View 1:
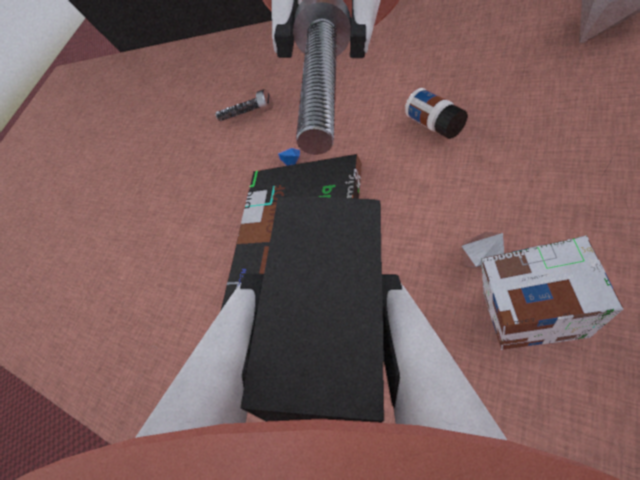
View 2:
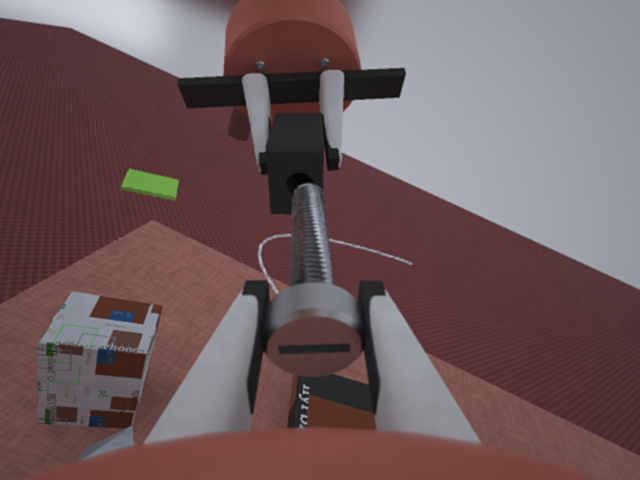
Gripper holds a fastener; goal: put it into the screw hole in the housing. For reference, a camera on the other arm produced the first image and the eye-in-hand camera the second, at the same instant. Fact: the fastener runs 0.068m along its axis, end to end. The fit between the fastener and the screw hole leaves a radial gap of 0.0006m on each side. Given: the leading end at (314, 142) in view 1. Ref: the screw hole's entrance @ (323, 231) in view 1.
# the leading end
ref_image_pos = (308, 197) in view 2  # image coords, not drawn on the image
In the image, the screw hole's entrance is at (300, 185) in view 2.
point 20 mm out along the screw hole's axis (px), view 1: (327, 178)
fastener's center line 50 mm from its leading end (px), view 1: (321, 47)
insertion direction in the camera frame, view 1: [-0.08, 0.84, -0.53]
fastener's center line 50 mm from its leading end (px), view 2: (312, 290)
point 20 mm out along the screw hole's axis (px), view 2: (298, 209)
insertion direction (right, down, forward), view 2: [-0.01, -0.58, 0.82]
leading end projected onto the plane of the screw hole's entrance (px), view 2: (309, 166)
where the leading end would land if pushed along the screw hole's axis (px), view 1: (306, 212)
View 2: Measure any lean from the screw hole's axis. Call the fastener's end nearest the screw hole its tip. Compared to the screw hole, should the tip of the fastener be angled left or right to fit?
Right.
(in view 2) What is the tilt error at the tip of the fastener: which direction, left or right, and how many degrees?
Left, 2.0°
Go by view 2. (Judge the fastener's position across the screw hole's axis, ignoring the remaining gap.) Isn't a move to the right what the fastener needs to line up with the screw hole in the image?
No
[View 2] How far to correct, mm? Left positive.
3.6 mm
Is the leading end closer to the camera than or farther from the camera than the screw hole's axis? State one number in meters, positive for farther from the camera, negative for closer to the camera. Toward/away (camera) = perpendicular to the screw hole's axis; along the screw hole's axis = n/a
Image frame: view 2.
-0.0095
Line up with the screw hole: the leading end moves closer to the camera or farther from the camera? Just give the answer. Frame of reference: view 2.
farther
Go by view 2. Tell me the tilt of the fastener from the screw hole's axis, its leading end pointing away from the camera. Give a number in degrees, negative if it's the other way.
1.1
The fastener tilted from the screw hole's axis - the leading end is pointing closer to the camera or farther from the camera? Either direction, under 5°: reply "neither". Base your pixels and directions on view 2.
neither
